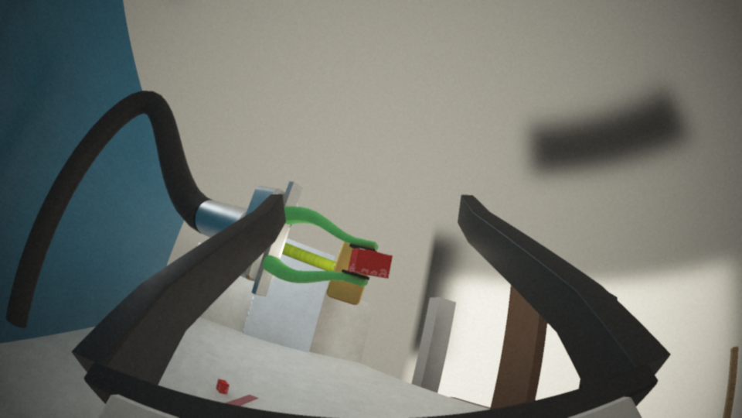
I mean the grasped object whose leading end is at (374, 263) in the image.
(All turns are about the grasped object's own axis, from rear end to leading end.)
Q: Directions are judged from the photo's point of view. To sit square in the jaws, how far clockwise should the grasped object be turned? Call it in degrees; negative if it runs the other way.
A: 5
